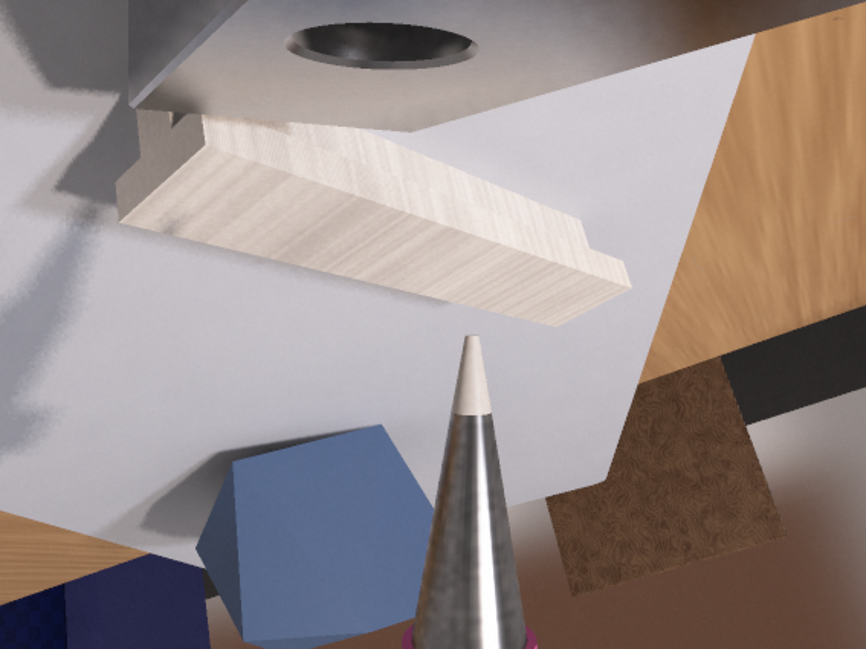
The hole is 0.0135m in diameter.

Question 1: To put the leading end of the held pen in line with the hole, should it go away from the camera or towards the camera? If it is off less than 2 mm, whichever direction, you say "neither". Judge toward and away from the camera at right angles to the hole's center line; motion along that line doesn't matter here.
towards
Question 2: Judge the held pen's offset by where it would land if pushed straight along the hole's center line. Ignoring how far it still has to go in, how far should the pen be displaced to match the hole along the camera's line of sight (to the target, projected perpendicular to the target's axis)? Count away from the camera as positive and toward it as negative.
-3 mm
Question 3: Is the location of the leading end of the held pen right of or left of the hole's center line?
right
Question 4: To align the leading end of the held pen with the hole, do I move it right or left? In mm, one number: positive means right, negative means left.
-7
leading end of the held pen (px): (471, 335)
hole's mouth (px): (382, 48)
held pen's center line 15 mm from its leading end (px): (470, 523)
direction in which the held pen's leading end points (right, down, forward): [0.01, -1.00, -0.02]
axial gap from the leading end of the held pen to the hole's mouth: 22 mm
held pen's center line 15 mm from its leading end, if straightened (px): (470, 522)
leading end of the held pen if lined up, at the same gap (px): (381, 338)
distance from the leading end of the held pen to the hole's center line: 8 mm
